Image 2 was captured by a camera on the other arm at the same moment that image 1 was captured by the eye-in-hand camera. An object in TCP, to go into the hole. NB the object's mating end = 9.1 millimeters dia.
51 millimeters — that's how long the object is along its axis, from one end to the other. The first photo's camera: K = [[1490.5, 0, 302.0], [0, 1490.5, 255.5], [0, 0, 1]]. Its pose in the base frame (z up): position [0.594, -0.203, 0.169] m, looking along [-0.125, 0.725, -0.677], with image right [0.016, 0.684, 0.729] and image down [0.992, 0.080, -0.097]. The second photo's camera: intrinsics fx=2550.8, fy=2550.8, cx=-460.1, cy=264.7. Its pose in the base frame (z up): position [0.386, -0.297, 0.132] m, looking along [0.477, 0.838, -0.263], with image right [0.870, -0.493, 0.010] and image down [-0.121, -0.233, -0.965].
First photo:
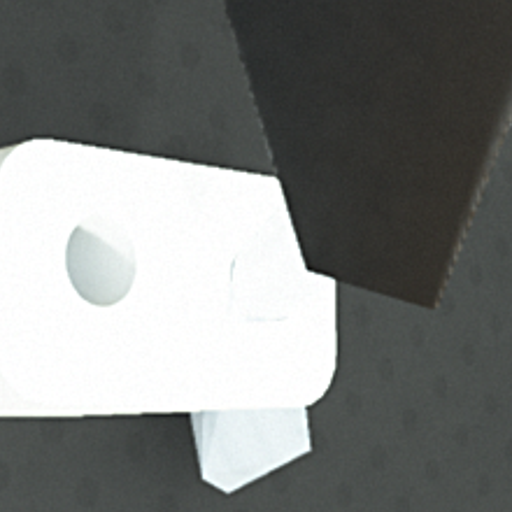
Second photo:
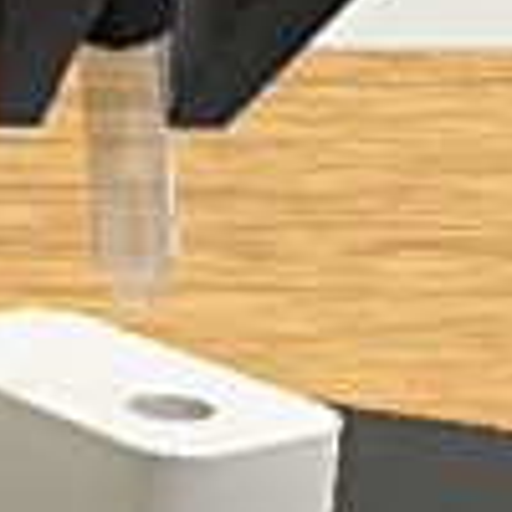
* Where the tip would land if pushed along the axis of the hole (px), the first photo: (188, 321)
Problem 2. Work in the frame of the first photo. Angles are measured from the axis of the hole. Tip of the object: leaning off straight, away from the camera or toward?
Away
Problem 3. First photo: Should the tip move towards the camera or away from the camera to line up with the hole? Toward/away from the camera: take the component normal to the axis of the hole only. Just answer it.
Towards
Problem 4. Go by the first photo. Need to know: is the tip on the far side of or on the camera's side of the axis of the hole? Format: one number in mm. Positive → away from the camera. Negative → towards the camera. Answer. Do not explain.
11.4
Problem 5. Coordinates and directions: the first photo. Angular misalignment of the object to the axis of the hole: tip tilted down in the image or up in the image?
Down
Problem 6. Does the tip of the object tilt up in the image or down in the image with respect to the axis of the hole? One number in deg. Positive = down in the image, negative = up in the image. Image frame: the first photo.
24
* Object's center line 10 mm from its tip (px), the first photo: (276, 273)
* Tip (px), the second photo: (136, 305)
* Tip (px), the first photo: (234, 316)
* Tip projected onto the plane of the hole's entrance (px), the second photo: (131, 369)
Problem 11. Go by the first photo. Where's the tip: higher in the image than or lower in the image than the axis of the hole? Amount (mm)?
Lower, 7.7 mm
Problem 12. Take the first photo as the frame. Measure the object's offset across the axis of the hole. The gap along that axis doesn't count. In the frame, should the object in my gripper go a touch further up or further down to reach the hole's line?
up
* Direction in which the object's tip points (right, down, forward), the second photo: [0.19, 0.76, 0.63]
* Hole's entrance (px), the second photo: (170, 407)
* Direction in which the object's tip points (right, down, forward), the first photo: [-0.47, 0.47, 0.75]
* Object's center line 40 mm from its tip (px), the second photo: (121, 15)
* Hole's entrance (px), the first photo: (101, 261)
